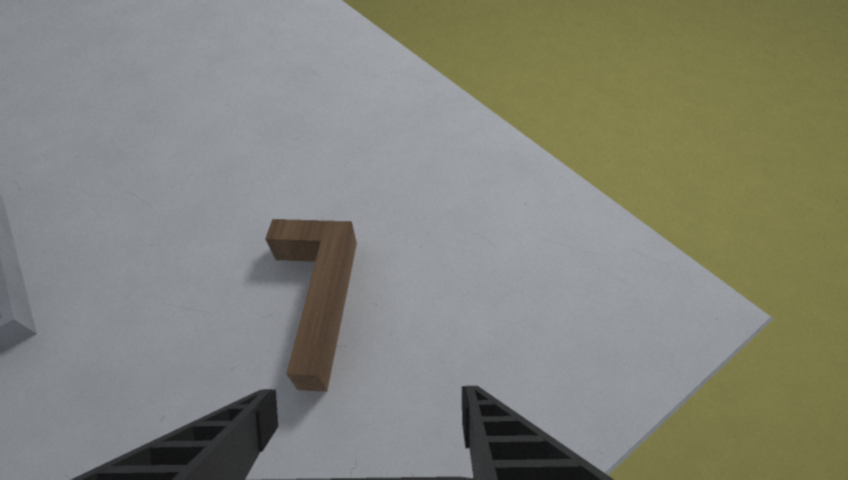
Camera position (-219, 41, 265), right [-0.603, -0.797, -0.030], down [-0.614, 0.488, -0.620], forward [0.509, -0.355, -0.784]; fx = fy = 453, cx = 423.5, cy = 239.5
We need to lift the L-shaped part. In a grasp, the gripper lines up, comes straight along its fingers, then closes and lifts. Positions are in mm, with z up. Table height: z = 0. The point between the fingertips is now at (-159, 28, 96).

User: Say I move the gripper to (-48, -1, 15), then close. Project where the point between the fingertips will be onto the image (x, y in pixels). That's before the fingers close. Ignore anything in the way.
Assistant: (329, 284)

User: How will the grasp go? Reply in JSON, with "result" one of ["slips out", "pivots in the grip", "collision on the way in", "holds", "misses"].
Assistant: {"result": "holds"}
